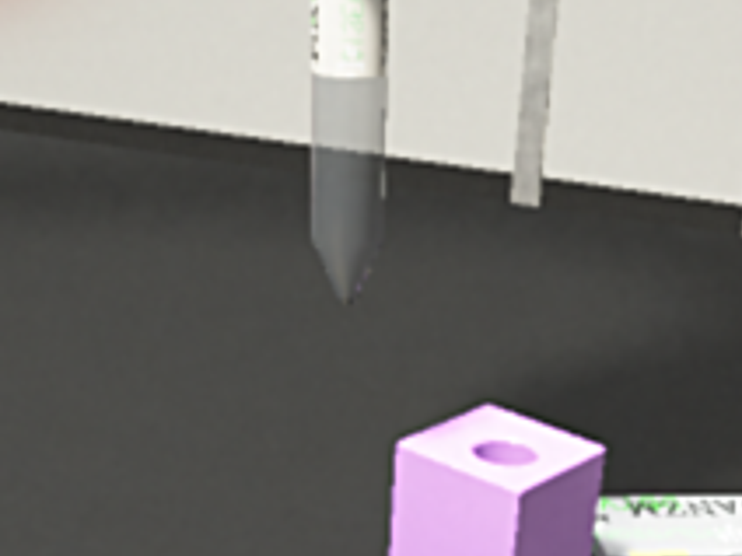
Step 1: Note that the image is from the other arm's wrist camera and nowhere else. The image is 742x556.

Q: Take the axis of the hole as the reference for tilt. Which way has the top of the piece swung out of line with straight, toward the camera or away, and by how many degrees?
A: Away from the camera, 4°
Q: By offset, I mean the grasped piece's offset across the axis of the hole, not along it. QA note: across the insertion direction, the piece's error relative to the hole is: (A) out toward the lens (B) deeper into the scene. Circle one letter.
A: A
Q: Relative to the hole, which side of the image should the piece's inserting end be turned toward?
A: Left
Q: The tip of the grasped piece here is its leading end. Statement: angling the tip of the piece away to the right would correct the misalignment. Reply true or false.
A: false
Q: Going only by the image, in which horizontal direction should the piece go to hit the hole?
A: Rightward
